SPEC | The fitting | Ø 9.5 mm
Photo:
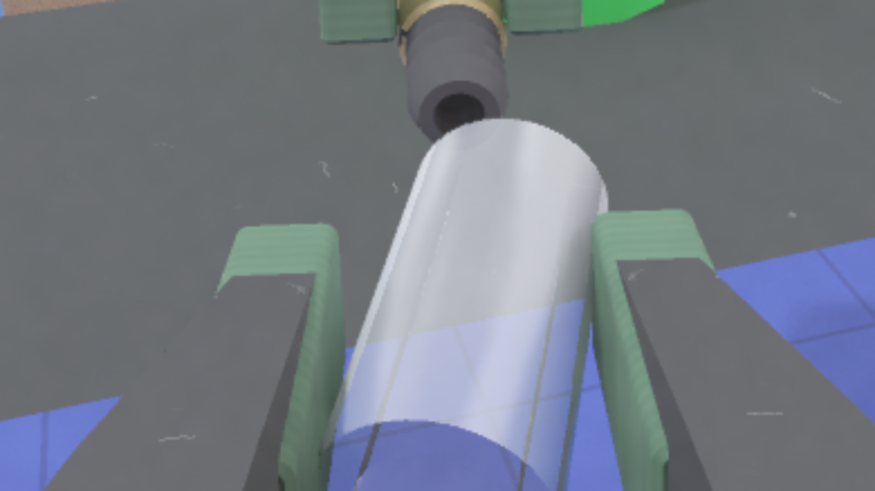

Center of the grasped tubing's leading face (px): (511, 198)
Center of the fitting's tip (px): (459, 115)
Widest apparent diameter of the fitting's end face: 82 px
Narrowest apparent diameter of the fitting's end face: 69 px
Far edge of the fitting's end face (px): (463, 149)
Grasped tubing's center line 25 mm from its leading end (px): (453, 429)
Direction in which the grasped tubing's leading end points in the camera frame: [0.17, -0.50, 0.85]
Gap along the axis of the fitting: 16 mm
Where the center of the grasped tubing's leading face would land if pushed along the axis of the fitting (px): (497, 95)
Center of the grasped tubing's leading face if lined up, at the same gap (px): (469, 220)
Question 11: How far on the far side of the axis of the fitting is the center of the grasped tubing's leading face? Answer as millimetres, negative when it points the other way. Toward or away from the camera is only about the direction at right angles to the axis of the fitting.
-2
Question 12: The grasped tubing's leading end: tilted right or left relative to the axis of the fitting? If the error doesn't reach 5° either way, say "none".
Right
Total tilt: 13°
